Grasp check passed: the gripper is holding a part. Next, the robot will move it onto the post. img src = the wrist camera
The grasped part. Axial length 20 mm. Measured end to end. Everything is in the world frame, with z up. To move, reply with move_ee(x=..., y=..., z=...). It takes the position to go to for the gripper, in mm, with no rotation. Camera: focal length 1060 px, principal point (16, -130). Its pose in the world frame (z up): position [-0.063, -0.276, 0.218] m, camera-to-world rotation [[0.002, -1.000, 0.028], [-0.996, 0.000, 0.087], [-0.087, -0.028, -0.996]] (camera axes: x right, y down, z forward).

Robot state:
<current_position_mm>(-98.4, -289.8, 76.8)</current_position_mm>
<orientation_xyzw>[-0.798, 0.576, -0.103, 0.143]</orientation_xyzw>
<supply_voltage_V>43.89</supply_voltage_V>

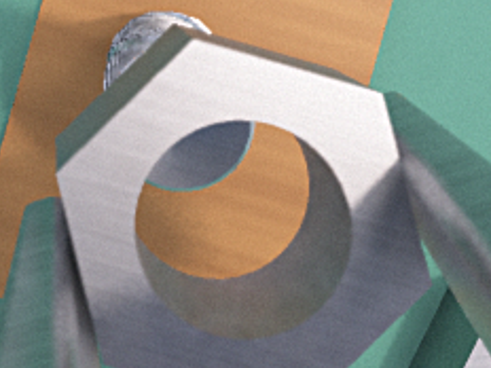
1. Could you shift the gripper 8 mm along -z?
move_ee(x=-98.4, y=-289.8, z=68.8)
